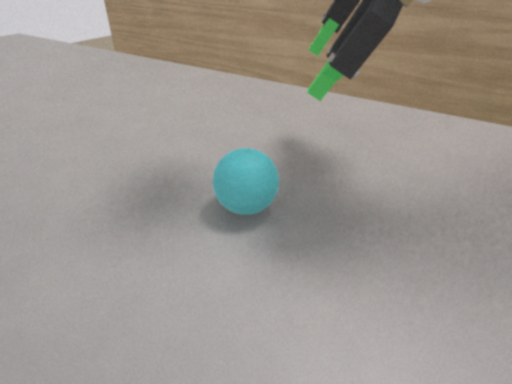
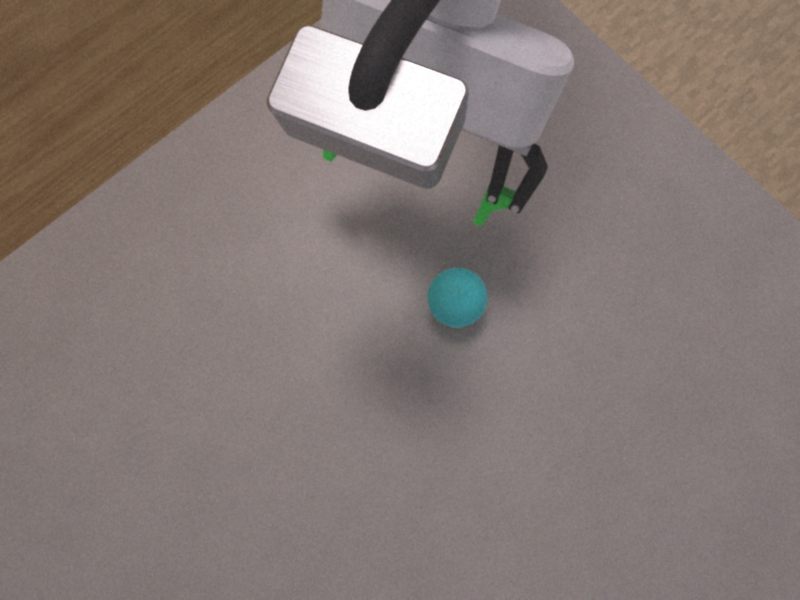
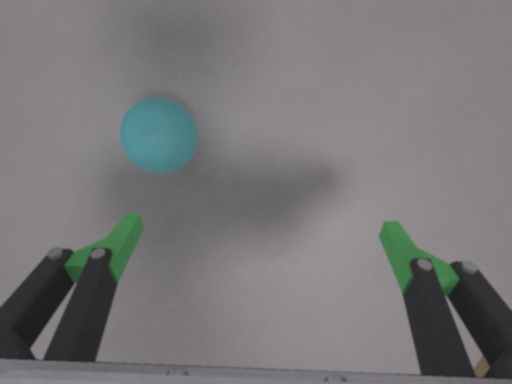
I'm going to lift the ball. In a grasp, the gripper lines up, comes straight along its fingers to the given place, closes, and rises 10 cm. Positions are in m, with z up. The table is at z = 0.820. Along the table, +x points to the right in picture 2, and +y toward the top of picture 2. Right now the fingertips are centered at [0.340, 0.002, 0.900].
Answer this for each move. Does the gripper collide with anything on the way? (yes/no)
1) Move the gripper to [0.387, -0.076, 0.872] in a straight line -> no
